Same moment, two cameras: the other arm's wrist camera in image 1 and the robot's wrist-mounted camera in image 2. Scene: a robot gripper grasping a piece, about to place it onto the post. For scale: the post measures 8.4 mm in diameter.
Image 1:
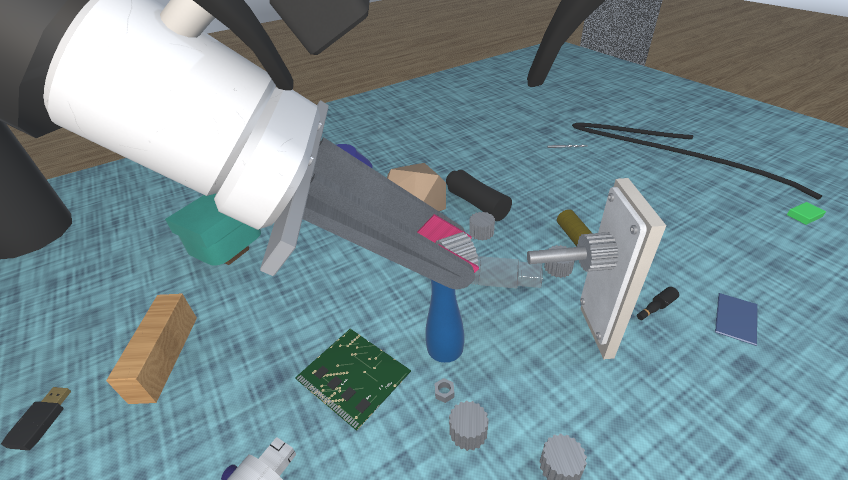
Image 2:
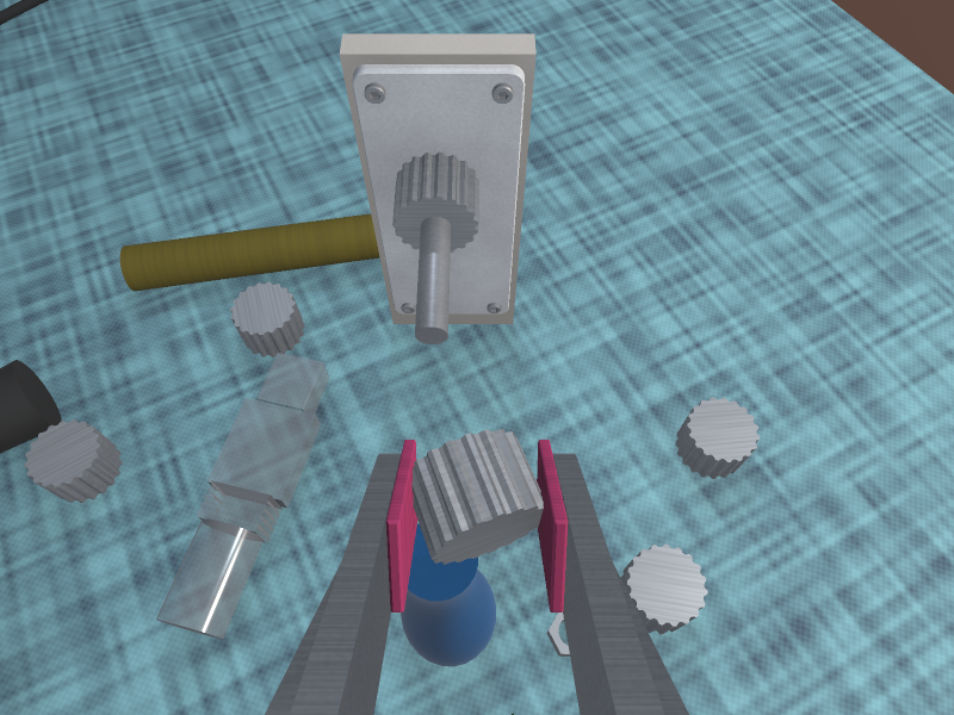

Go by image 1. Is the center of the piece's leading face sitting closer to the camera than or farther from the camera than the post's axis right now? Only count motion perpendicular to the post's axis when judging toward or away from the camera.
Closer
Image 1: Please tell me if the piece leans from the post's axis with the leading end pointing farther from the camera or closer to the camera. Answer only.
Farther
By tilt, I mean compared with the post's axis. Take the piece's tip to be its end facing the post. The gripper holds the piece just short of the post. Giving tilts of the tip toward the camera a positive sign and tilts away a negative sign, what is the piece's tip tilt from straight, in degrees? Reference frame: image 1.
-16°
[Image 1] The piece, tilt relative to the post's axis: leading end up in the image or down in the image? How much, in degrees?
Up, 14°
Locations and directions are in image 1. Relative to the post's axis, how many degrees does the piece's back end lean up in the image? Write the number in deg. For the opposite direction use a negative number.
-14
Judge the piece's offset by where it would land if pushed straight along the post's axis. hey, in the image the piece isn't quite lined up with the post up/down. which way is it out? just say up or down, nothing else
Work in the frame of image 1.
up
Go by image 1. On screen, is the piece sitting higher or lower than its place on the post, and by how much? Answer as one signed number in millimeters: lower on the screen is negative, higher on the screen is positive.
+7.2 mm
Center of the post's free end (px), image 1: (528, 257)
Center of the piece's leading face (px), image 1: (468, 251)
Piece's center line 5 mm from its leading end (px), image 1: (460, 253)
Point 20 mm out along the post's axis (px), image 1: (497, 260)
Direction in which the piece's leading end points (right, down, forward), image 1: [0.91, -0.30, 0.30]
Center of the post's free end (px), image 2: (431, 335)
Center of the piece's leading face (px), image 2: (461, 460)
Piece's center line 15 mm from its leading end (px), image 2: (489, 529)
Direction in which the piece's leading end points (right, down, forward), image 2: [-0.36, -0.81, 0.47]
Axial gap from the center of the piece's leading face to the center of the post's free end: 40.2 mm
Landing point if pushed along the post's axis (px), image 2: (463, 295)
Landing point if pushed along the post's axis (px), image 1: (535, 245)
